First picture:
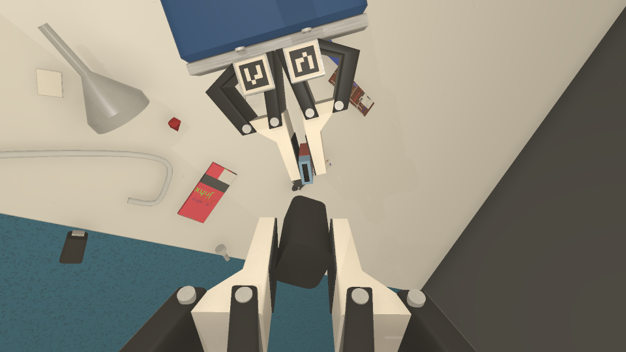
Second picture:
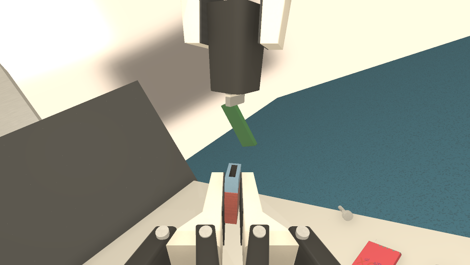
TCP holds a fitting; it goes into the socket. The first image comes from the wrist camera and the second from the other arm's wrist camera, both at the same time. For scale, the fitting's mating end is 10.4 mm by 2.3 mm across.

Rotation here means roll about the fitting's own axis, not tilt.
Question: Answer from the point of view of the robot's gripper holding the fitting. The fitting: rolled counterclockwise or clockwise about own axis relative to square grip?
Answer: Clockwise
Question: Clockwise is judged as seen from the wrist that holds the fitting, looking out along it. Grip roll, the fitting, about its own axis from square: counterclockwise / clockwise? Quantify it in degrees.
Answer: 19 deg clockwise
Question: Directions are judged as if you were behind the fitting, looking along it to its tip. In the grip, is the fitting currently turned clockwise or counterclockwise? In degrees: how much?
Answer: 19 deg clockwise
